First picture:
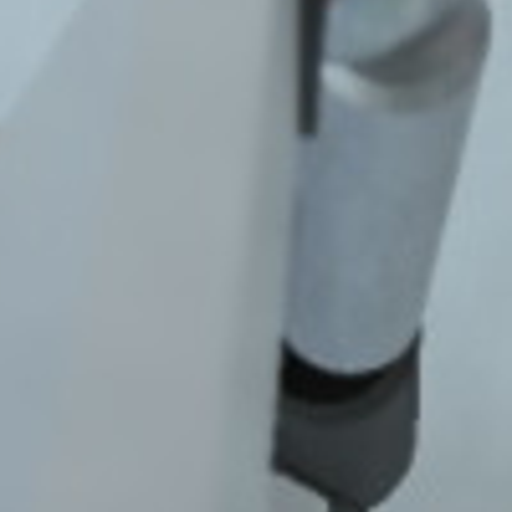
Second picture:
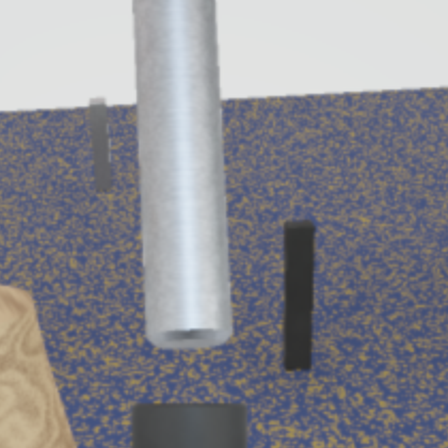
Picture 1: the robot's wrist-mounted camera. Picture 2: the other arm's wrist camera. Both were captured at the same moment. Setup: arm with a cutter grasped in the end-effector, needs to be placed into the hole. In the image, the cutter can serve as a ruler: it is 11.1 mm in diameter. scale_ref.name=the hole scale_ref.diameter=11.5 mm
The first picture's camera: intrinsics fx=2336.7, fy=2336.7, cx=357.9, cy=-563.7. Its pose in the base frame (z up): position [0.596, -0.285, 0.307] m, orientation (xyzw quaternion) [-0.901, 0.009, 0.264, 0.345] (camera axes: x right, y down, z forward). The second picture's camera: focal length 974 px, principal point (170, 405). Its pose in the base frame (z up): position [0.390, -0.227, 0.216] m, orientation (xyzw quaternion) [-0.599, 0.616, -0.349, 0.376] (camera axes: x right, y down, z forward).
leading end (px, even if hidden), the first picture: (348, 299)
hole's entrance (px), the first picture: (324, 325)
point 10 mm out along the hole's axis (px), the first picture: (321, 283)
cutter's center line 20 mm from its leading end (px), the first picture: (366, 194)
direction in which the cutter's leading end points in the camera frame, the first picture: [-0.06, 0.63, 0.77]
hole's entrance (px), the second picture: (189, 403)
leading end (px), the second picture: (189, 344)
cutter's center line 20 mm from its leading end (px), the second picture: (182, 192)
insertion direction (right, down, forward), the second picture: [0.00, 1.00, -0.01]
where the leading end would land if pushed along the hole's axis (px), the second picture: (189, 403)
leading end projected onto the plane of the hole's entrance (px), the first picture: (349, 330)
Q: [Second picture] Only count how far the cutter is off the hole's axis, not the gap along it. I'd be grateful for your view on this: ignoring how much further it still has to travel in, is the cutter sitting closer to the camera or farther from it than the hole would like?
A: farther
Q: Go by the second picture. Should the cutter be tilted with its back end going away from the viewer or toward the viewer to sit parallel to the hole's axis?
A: toward
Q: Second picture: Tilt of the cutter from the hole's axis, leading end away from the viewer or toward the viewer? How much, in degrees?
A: toward, 4°
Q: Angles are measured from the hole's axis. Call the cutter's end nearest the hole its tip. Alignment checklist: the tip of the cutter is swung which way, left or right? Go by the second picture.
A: right
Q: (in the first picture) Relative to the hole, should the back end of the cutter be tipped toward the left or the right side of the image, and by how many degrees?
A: Toward the left side, 4 degrees
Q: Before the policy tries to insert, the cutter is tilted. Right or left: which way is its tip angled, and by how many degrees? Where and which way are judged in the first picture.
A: Left, 4 degrees
